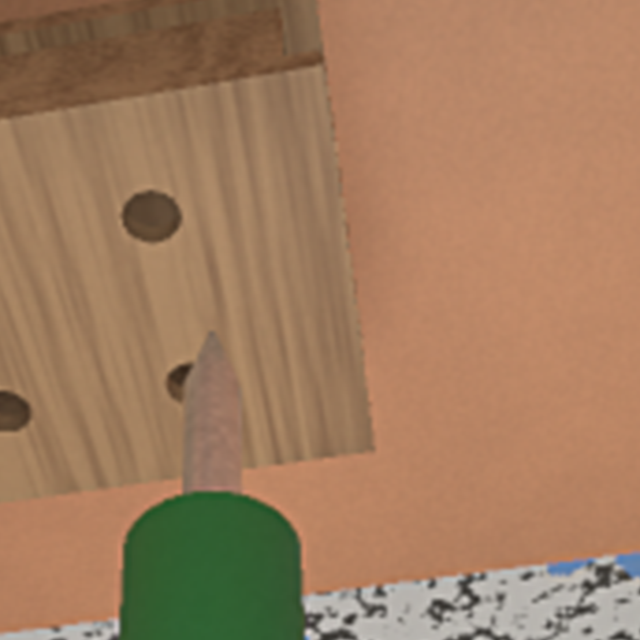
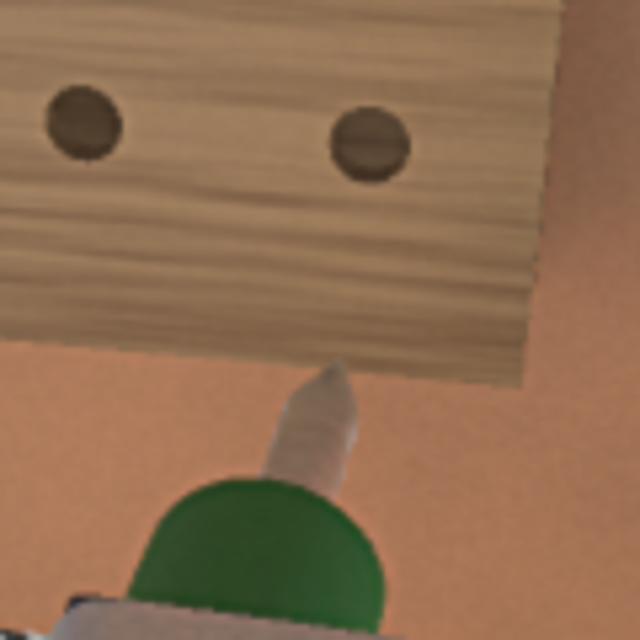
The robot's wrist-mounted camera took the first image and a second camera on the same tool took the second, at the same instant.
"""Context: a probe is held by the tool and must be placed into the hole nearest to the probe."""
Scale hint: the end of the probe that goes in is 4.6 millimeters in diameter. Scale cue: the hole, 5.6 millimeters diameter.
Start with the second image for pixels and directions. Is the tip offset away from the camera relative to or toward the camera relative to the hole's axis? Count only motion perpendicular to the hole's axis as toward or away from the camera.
Away
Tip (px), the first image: (212, 334)
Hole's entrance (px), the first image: (151, 217)
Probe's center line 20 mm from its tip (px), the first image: (212, 506)
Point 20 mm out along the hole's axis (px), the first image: (146, 350)
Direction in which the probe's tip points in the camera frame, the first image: [-0.01, -0.77, 0.64]
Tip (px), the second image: (339, 362)
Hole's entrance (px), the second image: (369, 145)
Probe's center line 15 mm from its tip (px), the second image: (297, 486)
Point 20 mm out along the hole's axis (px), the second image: (330, 275)
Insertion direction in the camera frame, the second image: [0.19, -0.56, 0.81]
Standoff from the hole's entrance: 20.2 mm
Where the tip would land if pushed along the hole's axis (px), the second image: (377, 224)
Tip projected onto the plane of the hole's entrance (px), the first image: (211, 199)
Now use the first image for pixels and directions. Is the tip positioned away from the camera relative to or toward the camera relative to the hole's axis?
Toward
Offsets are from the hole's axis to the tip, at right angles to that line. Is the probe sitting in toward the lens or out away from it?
in
